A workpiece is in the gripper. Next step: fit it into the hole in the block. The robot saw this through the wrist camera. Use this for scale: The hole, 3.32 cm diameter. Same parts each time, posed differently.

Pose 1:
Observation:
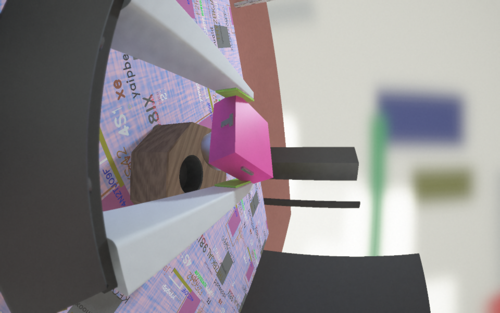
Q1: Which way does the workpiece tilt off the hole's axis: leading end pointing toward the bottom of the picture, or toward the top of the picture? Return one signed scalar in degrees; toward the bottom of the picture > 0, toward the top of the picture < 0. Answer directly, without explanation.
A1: 18

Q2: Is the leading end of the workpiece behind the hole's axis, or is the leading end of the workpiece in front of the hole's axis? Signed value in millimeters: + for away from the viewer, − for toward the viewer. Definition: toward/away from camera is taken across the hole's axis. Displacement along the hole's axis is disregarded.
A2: -2
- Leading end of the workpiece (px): (213, 152)
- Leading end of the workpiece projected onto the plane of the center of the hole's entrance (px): (191, 152)

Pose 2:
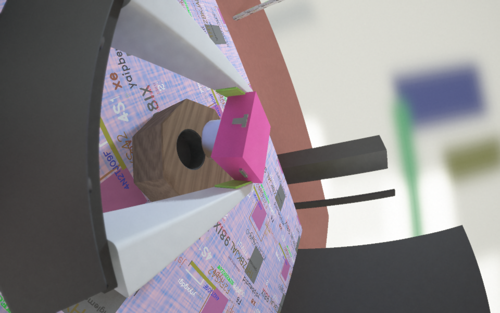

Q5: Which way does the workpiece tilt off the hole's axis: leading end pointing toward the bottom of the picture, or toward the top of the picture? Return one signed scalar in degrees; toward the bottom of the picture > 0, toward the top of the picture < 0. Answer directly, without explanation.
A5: -11

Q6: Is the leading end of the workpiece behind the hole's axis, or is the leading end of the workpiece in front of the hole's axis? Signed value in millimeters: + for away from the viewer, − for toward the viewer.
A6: 1
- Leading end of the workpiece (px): (211, 140)
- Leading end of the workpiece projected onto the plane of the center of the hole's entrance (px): (191, 145)

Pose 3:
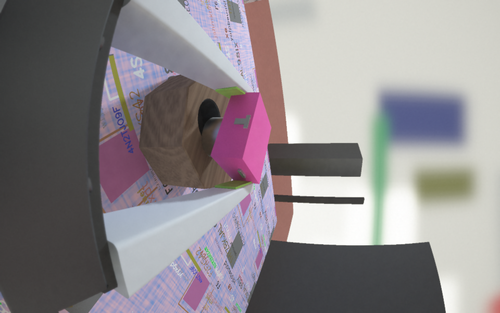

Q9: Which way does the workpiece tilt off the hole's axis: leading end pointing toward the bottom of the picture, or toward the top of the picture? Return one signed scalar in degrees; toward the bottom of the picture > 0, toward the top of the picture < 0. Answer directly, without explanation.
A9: -5
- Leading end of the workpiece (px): (211, 137)
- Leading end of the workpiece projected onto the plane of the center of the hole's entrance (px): (210, 137)

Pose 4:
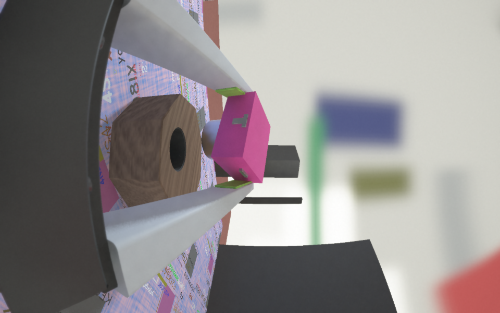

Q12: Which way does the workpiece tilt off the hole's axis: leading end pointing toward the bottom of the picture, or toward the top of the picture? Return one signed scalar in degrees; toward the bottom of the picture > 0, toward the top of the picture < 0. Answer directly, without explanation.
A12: 1

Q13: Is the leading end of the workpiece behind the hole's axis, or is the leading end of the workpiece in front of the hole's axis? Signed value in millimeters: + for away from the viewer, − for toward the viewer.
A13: 2
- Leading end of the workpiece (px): (211, 140)
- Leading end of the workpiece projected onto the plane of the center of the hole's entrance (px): (179, 140)

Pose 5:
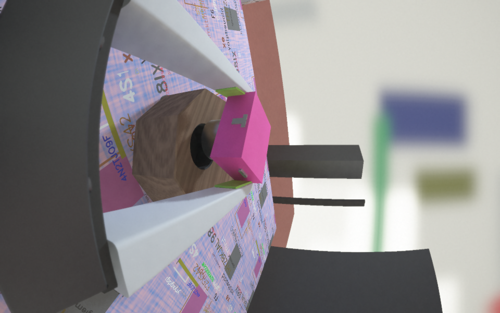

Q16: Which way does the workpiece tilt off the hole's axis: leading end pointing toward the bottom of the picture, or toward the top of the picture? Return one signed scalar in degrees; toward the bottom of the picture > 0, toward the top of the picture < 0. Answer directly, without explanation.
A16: 0

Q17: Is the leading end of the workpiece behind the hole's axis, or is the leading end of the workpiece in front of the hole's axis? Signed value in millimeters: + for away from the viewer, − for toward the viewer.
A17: 7
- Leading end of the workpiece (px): (211, 140)
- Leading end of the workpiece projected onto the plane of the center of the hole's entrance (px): (209, 140)

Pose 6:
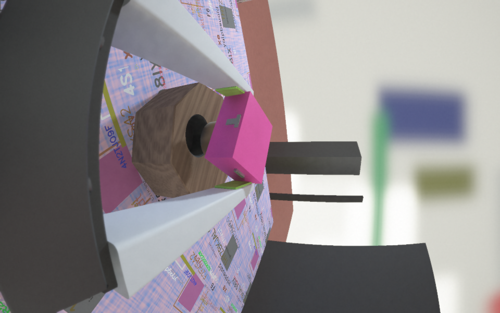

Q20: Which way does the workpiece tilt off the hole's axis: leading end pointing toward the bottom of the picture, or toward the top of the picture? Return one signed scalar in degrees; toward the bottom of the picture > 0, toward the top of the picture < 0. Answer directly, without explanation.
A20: 2

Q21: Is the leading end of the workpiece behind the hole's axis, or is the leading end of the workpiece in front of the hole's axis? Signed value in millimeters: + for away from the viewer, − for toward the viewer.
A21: 2
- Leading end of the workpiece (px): (212, 141)
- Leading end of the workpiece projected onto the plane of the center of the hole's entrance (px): (200, 141)

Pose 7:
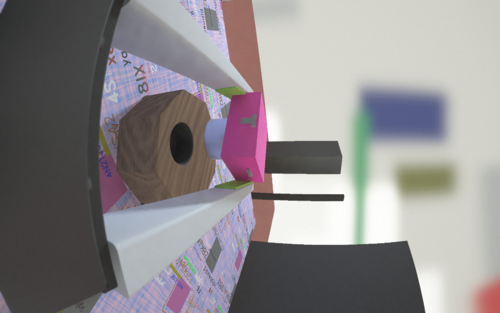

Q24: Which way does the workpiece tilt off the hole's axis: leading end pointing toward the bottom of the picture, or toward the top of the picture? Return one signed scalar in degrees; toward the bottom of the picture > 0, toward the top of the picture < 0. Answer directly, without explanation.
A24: -1
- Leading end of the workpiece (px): (211, 139)
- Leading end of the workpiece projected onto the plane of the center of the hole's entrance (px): (182, 140)

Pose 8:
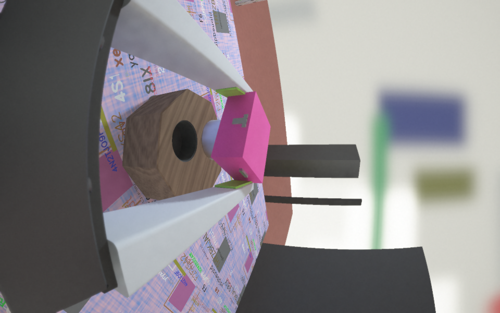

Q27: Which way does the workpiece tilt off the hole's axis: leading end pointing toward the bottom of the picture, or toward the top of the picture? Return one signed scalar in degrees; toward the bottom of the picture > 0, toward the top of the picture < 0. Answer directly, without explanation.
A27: 0

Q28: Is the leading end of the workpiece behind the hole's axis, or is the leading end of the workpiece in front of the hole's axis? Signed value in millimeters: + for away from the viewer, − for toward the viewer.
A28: 0
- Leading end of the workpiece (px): (211, 140)
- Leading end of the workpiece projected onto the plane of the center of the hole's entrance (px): (185, 141)
